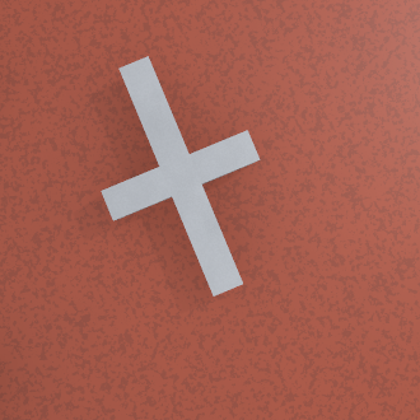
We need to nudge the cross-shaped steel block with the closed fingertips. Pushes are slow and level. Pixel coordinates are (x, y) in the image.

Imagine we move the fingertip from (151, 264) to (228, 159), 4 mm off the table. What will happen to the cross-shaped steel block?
It slides, and turns counterclockwise by about 40° (seen from above).

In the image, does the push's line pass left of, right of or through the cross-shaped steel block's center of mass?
Right of it

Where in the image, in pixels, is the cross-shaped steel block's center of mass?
(180, 176)

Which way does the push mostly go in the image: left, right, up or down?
up
